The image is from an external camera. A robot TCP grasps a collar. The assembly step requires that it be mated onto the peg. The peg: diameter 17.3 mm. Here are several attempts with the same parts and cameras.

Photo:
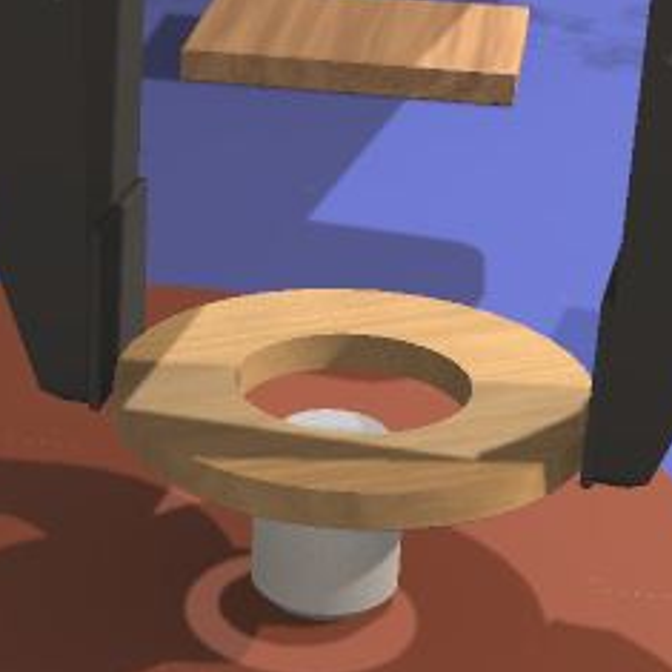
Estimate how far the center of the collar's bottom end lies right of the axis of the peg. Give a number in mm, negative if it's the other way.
2.0

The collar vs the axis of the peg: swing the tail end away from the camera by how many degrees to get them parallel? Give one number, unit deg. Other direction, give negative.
-1.2
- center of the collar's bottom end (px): (351, 417)
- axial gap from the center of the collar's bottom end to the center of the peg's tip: 2.4 mm

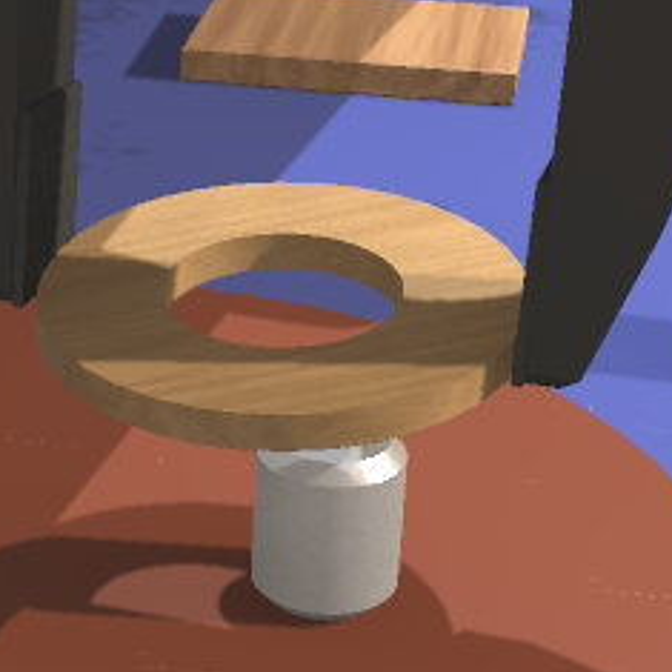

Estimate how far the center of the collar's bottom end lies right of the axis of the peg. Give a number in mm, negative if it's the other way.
-6.4

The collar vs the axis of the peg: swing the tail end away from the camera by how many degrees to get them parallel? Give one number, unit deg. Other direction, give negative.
4.3
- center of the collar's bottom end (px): (281, 323)
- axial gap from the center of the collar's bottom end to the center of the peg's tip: 14.2 mm

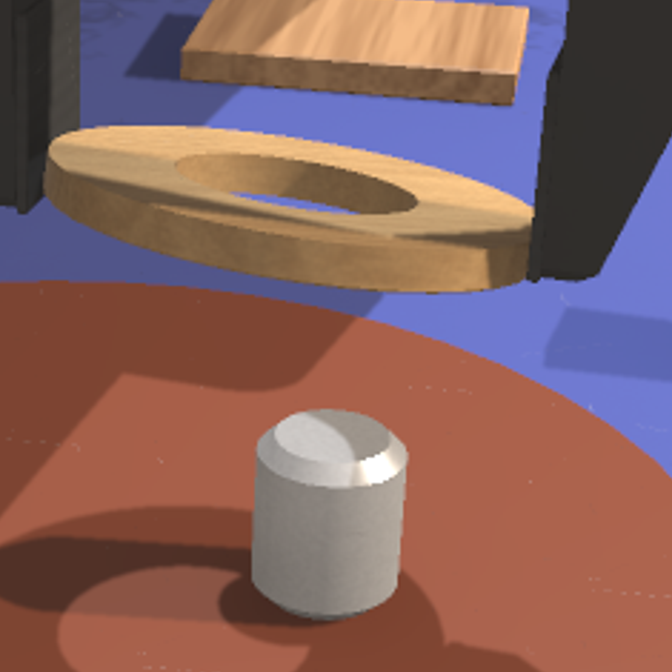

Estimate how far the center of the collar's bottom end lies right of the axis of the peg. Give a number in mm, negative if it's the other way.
-6.1

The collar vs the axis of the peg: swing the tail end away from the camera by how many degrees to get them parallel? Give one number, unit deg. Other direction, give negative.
-9.9
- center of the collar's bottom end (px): (289, 223)
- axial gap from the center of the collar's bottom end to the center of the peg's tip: 26.1 mm

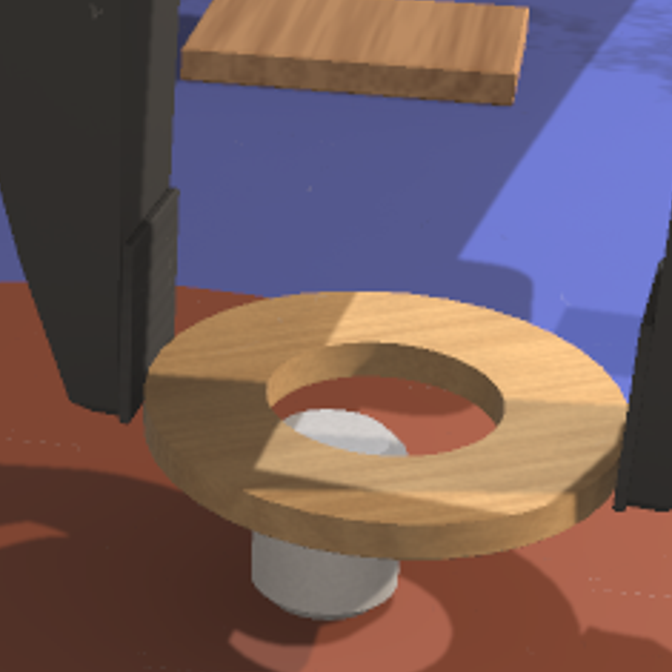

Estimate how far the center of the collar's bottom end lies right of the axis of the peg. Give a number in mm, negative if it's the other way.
5.5

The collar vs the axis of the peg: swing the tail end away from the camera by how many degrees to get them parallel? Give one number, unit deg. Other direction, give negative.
2.1
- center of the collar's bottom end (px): (382, 431)
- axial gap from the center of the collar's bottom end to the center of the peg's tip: 1.5 mm

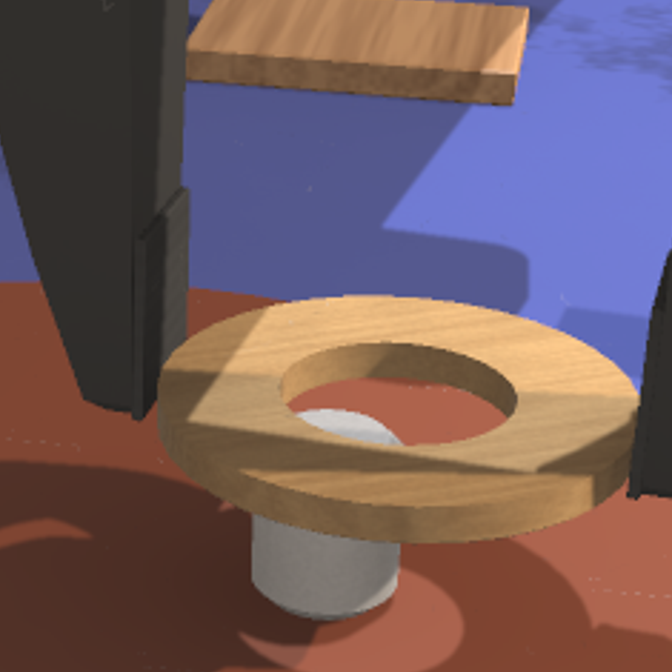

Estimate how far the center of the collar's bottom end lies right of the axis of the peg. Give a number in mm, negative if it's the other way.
7.0

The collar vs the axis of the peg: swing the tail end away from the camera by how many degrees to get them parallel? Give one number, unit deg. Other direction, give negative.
-0.6
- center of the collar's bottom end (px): (395, 427)
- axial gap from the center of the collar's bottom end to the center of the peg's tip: 1.6 mm

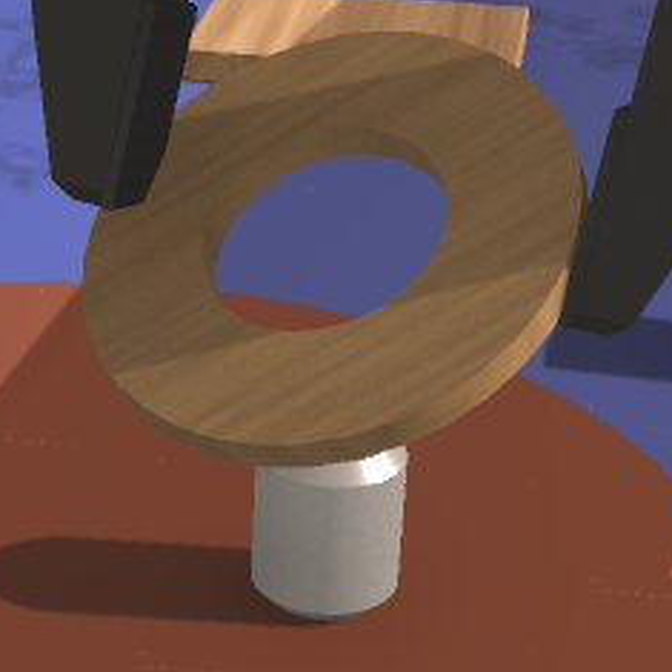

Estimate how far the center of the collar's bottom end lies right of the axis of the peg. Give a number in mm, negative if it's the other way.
-1.0

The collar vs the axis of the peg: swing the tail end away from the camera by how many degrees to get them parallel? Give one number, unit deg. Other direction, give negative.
29.3
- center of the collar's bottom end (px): (334, 253)
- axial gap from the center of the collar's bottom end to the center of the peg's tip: 25.6 mm

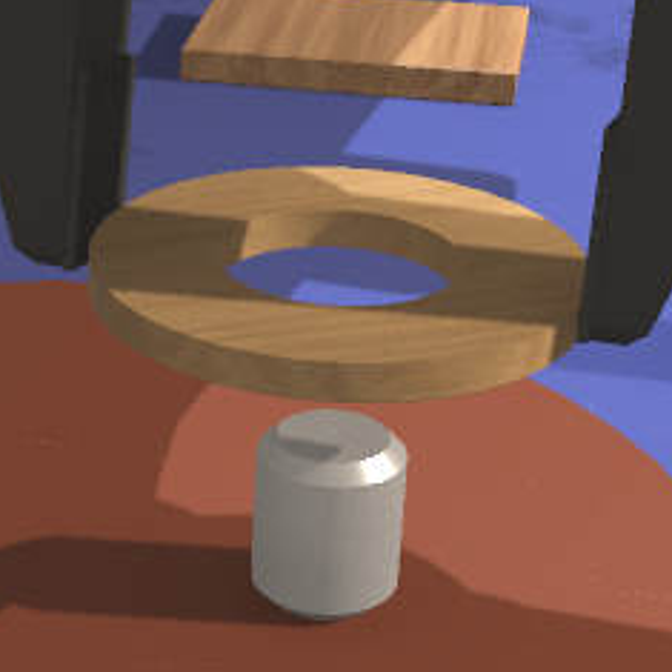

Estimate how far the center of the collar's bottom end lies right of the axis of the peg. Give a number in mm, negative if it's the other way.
-0.6

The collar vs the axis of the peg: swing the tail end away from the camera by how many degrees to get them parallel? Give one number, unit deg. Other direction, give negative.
-0.1
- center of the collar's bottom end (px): (336, 293)
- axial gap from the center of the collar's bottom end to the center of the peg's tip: 19.0 mm

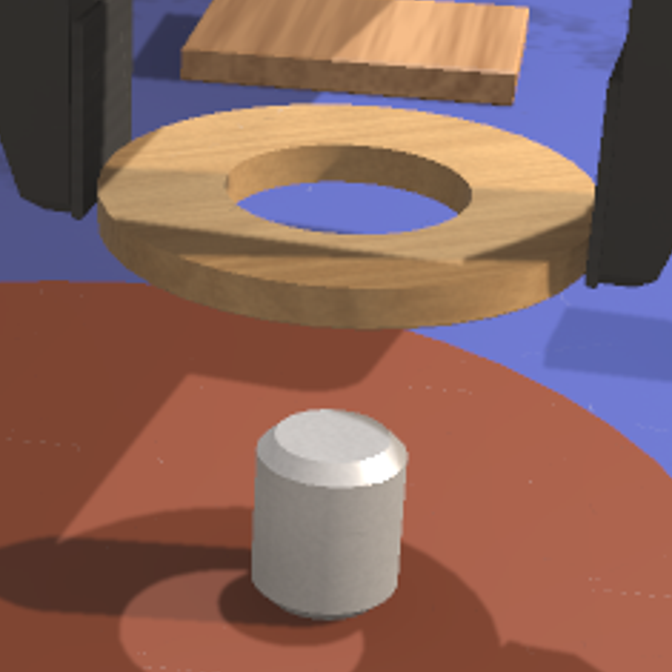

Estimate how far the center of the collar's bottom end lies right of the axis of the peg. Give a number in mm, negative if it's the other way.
0.0

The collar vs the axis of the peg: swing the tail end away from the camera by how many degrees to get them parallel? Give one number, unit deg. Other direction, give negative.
0.0
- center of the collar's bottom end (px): (345, 226)
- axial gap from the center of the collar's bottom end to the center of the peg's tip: 25.7 mm
